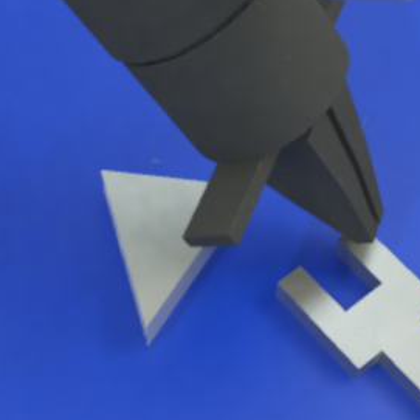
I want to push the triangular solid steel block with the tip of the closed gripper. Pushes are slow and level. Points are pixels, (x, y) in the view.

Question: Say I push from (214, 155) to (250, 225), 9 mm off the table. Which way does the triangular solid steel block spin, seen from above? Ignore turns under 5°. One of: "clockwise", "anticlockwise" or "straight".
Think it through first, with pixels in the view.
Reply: In the view, it goes mostly down.
The center of mass is at (164, 235).
The push's line passes right of the center of mass.
Pushing down, right of the center of mass, turns it clockwise.
Answer: clockwise
